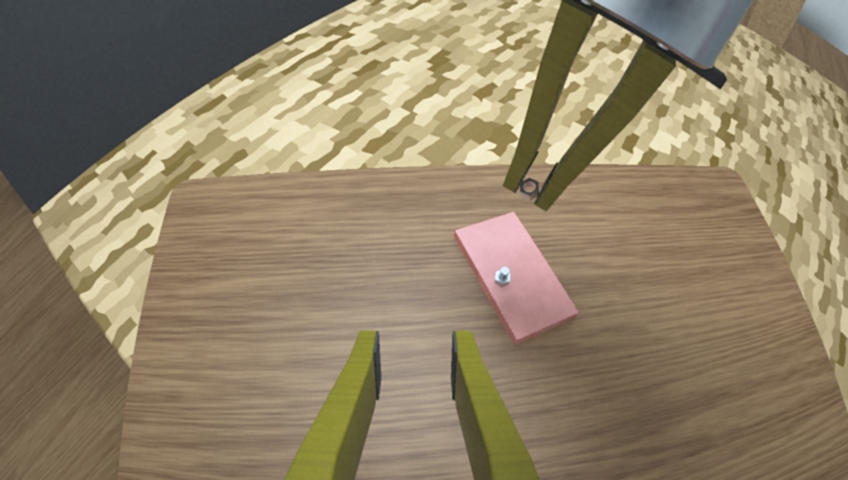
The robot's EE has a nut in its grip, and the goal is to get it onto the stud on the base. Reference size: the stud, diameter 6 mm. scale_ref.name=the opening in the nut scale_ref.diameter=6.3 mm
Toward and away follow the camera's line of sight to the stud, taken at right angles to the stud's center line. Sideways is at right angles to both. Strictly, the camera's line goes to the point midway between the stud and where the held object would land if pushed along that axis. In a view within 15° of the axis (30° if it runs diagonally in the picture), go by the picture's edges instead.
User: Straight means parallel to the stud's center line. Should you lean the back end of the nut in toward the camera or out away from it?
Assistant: away
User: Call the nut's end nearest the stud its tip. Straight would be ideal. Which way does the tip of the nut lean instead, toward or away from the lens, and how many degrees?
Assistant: Away from the lens, 16°
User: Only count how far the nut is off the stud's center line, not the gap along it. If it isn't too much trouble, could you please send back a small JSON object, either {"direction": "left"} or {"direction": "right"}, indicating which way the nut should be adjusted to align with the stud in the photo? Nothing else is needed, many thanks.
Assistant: {"direction": "right"}
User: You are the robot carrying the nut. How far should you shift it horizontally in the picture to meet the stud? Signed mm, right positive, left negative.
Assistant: +1.5 mm
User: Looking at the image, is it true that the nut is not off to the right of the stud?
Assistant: Yes
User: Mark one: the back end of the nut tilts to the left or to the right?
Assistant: left
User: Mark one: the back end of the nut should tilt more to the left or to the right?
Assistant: right
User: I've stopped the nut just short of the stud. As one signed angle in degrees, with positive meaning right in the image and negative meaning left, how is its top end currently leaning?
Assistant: -14°
